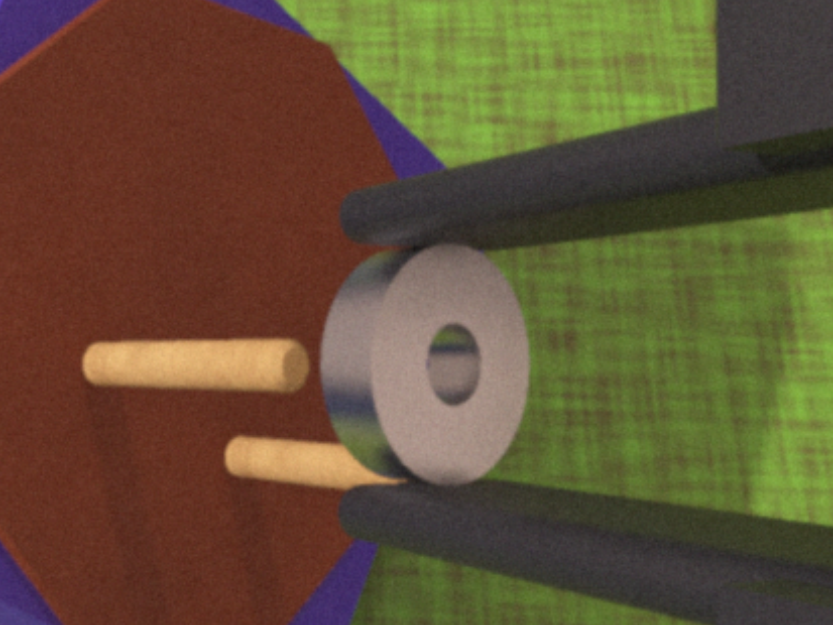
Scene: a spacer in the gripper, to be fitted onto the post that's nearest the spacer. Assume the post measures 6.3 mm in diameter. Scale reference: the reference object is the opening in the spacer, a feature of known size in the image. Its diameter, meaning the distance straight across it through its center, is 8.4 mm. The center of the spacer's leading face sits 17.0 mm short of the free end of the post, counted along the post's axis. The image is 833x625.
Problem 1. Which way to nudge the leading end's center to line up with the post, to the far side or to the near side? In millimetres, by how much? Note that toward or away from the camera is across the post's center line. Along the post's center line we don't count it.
0.8 mm to the far side
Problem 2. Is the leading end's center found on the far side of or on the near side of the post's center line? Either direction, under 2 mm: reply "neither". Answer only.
neither
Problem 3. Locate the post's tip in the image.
(295, 365)
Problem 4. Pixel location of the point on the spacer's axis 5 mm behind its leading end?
(439, 364)
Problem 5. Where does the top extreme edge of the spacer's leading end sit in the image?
(402, 249)
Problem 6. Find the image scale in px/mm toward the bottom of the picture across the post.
8.4
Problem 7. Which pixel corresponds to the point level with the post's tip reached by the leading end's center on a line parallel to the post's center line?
(290, 363)
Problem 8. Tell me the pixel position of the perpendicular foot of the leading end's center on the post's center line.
(407, 366)
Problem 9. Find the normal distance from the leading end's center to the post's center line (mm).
0.9
